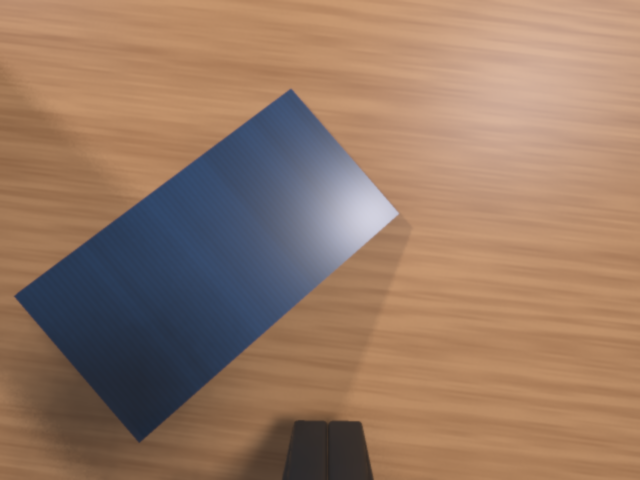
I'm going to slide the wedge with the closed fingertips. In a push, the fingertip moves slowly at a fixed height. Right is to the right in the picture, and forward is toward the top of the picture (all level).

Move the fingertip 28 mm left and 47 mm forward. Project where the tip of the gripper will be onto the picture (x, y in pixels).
(237, 296)

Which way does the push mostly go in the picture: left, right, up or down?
up

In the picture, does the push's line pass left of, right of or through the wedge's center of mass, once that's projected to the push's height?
Right of it

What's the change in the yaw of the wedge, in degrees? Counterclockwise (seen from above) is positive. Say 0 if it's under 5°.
12

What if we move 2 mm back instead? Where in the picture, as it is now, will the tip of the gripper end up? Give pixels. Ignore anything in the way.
(327, 450)
